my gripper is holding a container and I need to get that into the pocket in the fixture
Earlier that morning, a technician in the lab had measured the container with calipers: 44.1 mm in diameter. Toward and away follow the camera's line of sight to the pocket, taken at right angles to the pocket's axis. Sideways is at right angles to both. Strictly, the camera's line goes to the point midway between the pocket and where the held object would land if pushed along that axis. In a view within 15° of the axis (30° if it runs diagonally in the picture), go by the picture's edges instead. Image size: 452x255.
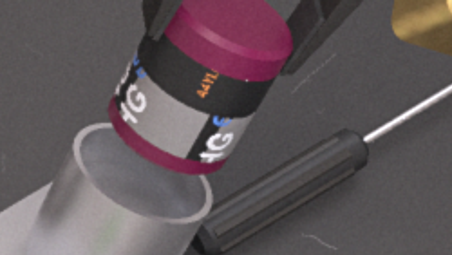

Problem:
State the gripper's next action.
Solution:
It's lined up and straight, so slide it straight in.

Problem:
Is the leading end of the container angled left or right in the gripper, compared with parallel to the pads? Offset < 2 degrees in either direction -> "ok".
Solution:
ok
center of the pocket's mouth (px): (143,171)
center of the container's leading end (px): (164,136)
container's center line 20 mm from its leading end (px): (191,88)
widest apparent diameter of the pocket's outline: 138 px
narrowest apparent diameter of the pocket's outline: 71 px
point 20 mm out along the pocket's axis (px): (169,126)
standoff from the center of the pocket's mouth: 16.4 mm
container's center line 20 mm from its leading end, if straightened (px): (191,88)
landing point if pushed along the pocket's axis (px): (144,173)
